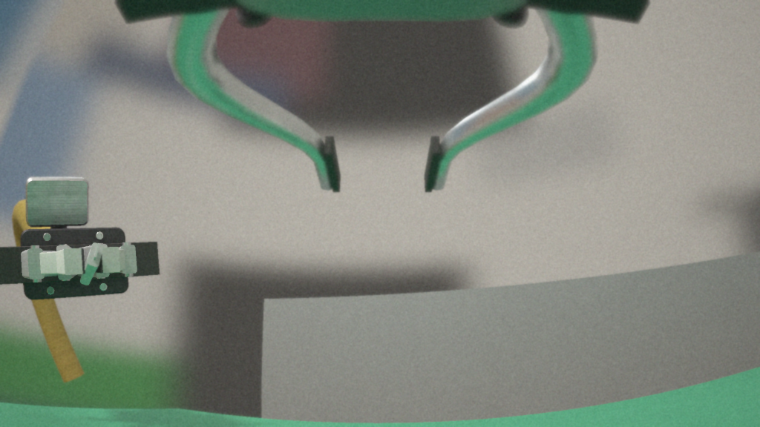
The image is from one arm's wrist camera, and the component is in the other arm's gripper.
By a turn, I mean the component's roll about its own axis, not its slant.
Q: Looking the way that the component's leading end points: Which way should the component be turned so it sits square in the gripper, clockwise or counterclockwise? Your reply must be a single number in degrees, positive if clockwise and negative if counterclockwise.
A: +21
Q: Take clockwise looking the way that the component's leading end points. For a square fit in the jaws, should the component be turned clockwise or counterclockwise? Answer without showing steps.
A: Clockwise
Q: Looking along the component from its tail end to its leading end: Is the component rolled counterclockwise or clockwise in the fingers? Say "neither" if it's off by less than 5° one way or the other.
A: Counterclockwise
